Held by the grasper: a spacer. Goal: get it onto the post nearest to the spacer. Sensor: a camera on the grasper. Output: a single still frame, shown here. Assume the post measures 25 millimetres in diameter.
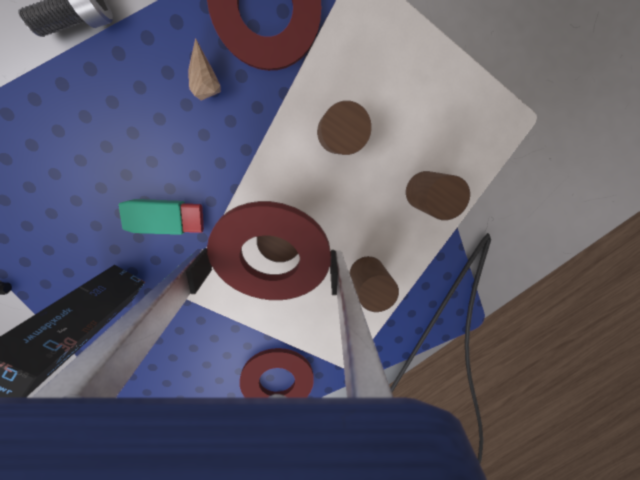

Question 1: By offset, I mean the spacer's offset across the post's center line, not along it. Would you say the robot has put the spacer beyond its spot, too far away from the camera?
Yes
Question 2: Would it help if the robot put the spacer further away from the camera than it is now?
No
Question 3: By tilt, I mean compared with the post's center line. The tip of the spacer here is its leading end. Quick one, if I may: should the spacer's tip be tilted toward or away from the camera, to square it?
Away
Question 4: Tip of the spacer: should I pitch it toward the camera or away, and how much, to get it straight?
Away, 19°
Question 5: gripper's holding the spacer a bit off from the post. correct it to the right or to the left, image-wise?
to the right
